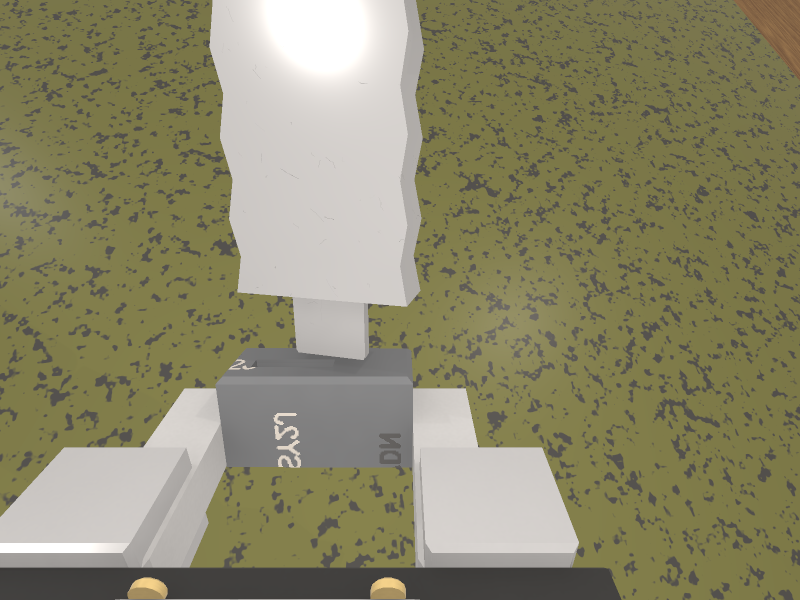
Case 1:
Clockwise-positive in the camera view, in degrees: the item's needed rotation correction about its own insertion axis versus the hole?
-15.3°

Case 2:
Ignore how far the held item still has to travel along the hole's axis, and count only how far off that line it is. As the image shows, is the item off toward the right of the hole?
Yes

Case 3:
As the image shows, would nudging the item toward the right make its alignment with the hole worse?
Yes

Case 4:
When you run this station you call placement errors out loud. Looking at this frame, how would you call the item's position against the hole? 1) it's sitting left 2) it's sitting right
2
